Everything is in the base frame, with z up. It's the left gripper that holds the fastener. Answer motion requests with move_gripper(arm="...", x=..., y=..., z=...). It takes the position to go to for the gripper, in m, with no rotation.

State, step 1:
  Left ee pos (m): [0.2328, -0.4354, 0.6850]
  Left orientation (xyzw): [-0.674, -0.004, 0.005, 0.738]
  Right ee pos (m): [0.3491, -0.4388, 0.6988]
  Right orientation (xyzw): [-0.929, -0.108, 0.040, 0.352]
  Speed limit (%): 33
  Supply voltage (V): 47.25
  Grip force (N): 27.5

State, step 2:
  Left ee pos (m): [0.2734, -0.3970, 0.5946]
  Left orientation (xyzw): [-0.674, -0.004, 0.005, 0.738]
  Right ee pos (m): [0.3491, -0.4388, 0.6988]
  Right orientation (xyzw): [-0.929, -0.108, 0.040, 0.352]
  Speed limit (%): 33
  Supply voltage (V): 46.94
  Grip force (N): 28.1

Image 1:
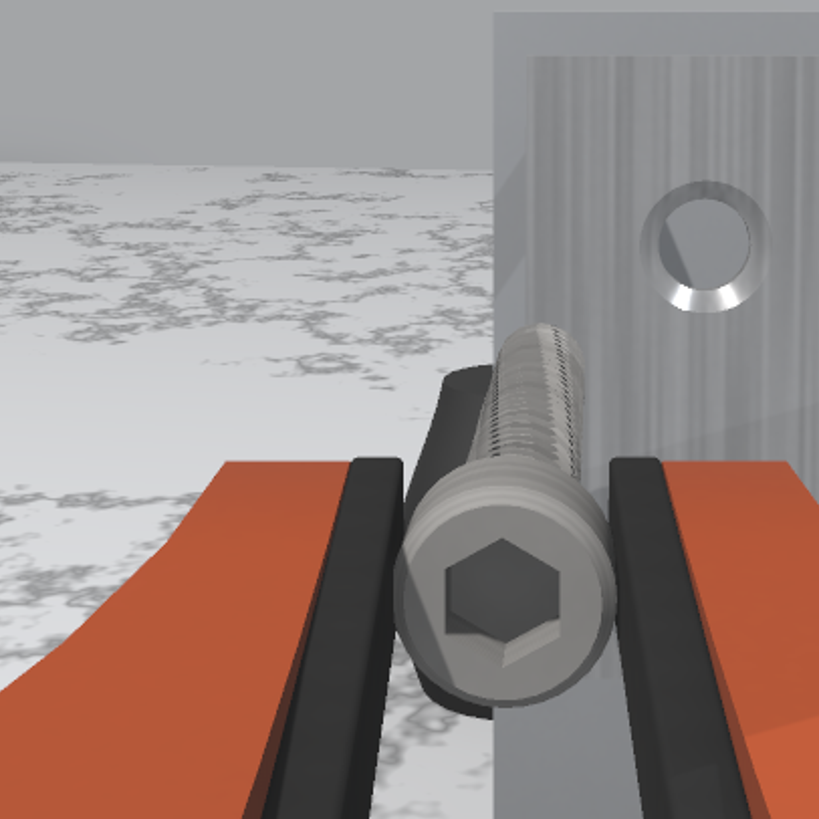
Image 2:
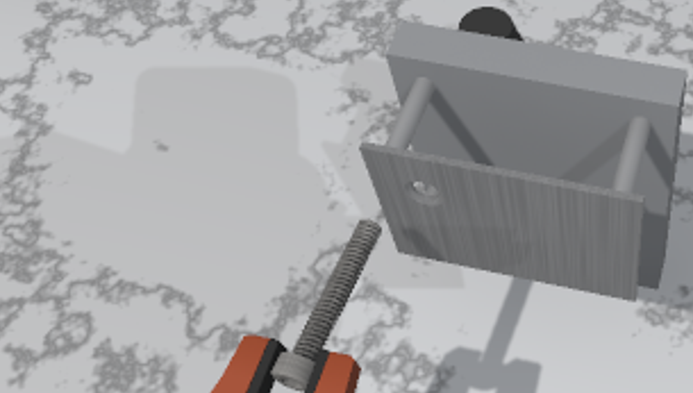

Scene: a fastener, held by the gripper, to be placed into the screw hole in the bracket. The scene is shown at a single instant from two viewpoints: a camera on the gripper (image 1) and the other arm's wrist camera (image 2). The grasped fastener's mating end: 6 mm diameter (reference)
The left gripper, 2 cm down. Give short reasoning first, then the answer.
Now at [0.2734, -0.3970, 0.5946]
Move by [0.0000, 0.0000, -0.0200]
x: 0.2734 + 0.0000 = 0.2734
y: -0.3970 + 0.0000 = -0.3970
z: 0.5946 - 0.0200 = 0.5746
Answer: move_gripper(arm="left", x=0.2734, y=-0.3970, z=0.5746)

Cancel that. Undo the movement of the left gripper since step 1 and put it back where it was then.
move_gripper(arm="left", x=0.2328, y=-0.4354, z=0.6850)
